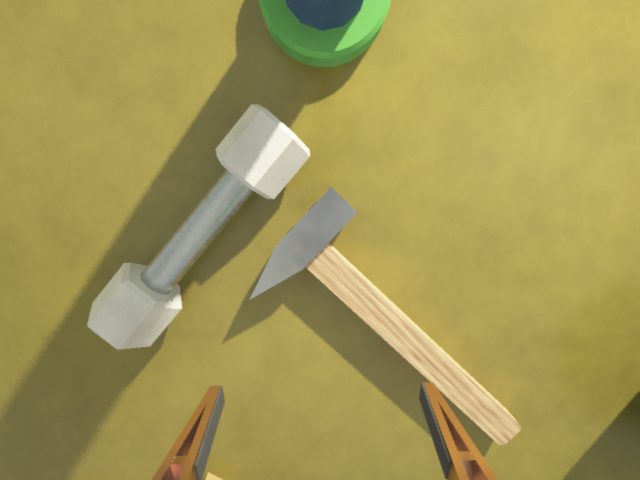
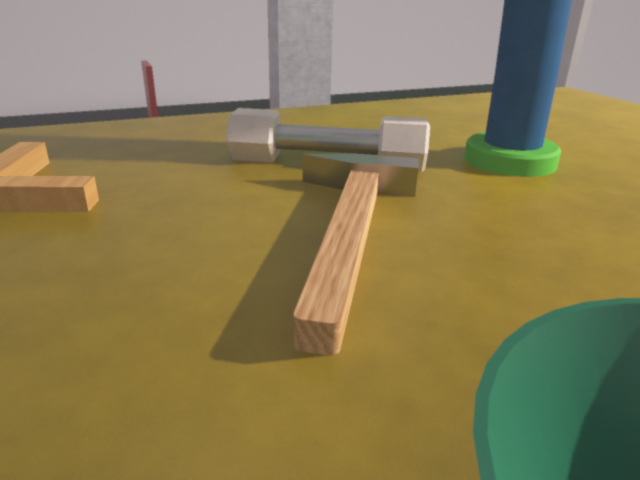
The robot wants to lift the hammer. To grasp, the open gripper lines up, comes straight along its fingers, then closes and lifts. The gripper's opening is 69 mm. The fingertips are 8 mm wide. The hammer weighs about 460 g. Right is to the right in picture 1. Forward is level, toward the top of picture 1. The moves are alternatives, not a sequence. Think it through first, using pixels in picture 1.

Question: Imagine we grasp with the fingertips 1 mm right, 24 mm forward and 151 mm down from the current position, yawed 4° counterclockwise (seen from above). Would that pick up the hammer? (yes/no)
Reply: Open fingertips: (277, 254) and (366, 246)
Their height above the table: 5 mm
Way in: a finger hits the hammer at (275, 272).
Answer: no

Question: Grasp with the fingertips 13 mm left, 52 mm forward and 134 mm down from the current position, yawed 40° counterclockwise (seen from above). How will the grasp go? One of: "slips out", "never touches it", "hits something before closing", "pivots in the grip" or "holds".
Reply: Open fingertips: (266, 246) and (339, 182)
Their height above the table: 22 mm
Way in: clear.
The fingers overlap it by 5 mm from their tips.
They meet a corner or a slope.
That's too steep for friction to hold.
Answer: slips out
